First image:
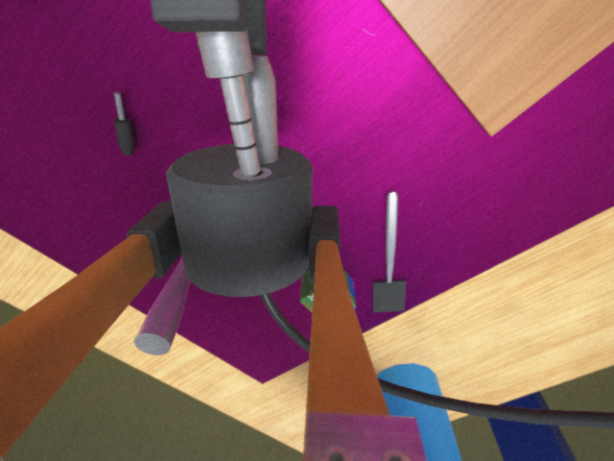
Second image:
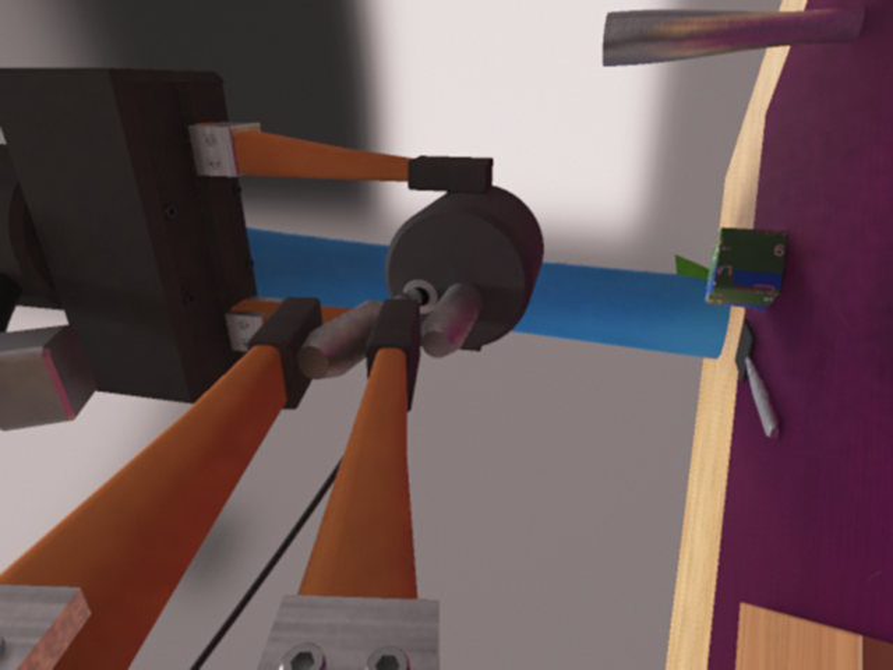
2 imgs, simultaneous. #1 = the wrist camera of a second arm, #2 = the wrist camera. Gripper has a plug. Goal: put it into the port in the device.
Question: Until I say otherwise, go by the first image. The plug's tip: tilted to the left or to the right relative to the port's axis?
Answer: Right

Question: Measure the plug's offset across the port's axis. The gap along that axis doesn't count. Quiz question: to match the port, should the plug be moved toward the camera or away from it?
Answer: Away from it

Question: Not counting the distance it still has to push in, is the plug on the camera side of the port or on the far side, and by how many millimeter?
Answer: On the camera side, 1.9 mm.

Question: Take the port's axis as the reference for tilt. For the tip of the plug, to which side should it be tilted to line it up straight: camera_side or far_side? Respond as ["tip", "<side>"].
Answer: ["tip", "camera_side"]

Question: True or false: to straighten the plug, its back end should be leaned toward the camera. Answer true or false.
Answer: false

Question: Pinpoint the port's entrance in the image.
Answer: (252, 172)

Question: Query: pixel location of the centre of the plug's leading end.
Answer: (251, 173)

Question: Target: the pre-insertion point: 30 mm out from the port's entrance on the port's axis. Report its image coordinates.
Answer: (245, 72)

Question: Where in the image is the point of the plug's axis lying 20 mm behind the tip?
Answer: (238, 109)

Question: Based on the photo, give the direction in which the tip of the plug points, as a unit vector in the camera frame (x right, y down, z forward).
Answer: [0.11, 0.84, 0.53]

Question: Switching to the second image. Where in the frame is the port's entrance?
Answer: (420, 296)

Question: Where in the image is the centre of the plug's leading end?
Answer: (414, 296)

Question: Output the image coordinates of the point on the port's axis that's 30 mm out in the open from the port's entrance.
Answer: (388, 333)

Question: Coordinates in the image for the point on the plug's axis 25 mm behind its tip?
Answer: (383, 317)

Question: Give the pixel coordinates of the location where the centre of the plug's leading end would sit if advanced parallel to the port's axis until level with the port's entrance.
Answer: (414, 296)

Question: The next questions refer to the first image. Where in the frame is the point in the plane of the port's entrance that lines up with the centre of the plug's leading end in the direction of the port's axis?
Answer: (251, 175)

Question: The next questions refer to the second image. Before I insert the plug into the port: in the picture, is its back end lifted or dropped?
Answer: Lifted

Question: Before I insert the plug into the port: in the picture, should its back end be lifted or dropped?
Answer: Dropped
